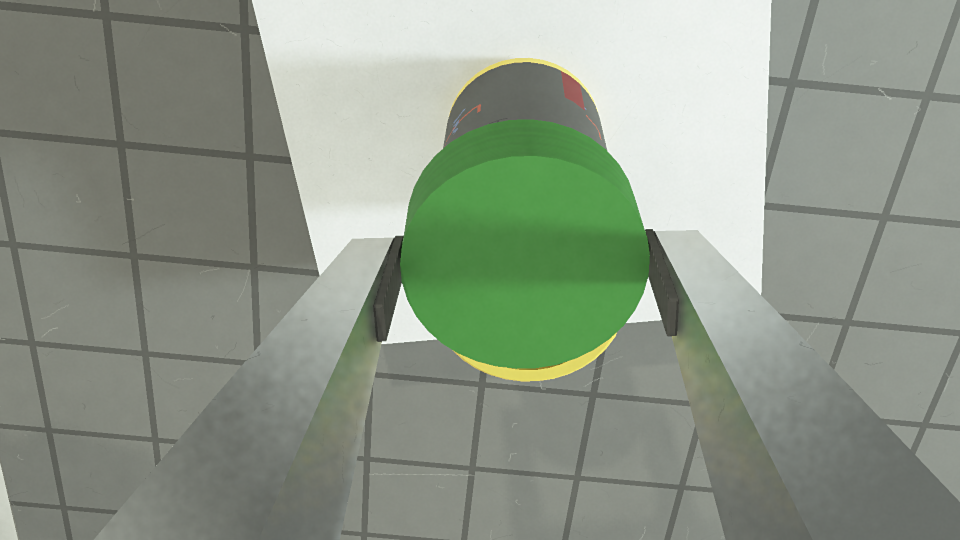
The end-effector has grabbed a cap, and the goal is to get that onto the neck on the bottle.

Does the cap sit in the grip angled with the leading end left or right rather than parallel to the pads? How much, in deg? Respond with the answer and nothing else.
left, 1°
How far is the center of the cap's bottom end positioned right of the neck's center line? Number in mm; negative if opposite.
-0.9
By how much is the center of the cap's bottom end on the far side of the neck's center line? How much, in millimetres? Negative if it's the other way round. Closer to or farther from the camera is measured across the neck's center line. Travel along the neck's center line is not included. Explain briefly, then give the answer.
Leading end at (521, 226), neck at (528, 306)
Gap along the axis ≈ 0.9 mm
Pushed straight on, it lands at (521, 224)
Its miss has a component of 82.1 px towards the camera
Scale that way ≈ 4.7 px/mm
Offset = 82.1 / 4.7 = 17.5 mm
=> -17.5
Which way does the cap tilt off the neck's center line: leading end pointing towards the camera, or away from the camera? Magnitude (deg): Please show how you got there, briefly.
Leading end at (521, 226)
10 mm back along its center line: (523, 254)
If it were straight, that would be at (522, 253)
The difference has a component of 1.3 px away from the camera
At about 5.15 px/mm, that's 1.3 / 5.15 = 0.3 mm
Its back end leans asin(0.3 / 10) = 2° that way, so its leading end points towards the camera
=> towards, 2°
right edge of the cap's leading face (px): (636, 221)
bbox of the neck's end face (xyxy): [435, 223, 621, 380]
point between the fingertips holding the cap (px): (523, 248)
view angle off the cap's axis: 29°
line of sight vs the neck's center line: 33°
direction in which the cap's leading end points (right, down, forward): [0.01, -0.52, 0.85]
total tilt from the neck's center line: 2°
